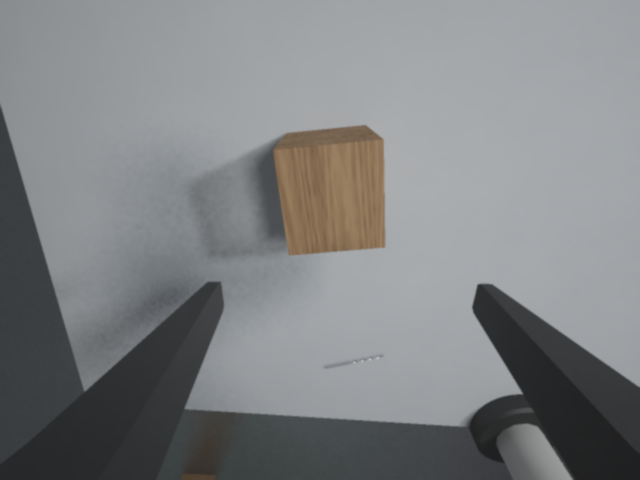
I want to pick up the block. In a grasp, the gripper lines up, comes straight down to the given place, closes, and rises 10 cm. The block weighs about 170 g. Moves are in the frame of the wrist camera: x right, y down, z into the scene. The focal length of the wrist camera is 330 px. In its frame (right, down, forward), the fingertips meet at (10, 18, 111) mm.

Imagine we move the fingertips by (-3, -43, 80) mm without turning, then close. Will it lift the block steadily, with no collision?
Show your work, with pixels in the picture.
Open fingertips: (257, 197) and (404, 198)
Their height above the table: 72 mm
Way in: clear.
The fingers overlap it by 5 mm from their tips.
Width at the pads: 59 mm
Once gripped, the pads press on it about 5° from head-on.
Weight: about 170 g
Center of mass: (330, 184), 1 mm horizontally from the middle of where it's gripped
The pads can hold that.
Answer: Yes.

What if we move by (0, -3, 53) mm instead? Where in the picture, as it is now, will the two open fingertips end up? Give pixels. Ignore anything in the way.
(254, 270) and (424, 271)

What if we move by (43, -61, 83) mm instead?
(337, 166) and (481, 168)

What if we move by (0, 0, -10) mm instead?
(213, 298) and (489, 301)

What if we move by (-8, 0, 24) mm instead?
(220, 283) and (427, 285)
